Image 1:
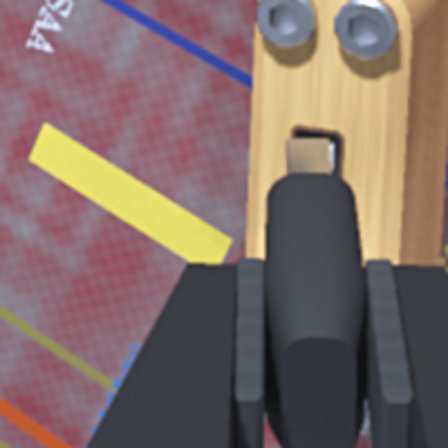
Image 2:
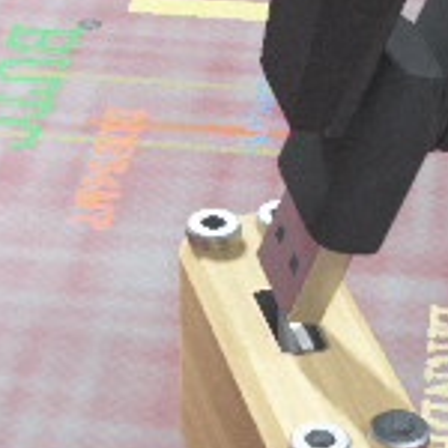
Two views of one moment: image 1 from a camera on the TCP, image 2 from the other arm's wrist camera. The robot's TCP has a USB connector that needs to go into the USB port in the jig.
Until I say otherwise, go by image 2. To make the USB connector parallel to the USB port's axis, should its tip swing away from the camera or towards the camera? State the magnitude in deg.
Towards, 1°
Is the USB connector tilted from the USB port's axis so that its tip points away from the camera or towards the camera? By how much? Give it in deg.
Away, 1°
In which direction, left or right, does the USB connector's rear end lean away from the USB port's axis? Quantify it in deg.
Right, 19°
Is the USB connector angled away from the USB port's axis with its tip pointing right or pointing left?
Left
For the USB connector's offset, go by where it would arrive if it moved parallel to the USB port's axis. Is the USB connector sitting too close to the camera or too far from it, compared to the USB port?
Too far
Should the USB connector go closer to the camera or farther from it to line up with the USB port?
Closer
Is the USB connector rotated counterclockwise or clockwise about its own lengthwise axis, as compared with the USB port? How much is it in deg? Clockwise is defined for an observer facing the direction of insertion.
Counterclockwise, 2°
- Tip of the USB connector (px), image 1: (307, 189)
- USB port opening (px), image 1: (314, 187)
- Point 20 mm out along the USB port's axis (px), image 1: (254, 266)
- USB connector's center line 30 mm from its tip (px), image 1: (316, 373)
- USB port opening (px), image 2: (288, 319)
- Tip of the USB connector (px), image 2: (286, 290)
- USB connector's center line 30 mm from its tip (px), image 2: (389, 71)
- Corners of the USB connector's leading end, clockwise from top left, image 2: (254, 254), (289, 258), (320, 327), (284, 323)
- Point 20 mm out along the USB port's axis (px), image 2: (293, 167)
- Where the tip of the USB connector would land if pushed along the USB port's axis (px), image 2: (286, 314)
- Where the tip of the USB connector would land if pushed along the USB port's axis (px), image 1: (315, 178)
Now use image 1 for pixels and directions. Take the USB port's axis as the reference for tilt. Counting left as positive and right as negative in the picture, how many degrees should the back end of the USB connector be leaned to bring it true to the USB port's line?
18°
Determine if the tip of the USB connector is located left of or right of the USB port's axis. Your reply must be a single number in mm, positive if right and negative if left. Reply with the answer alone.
0
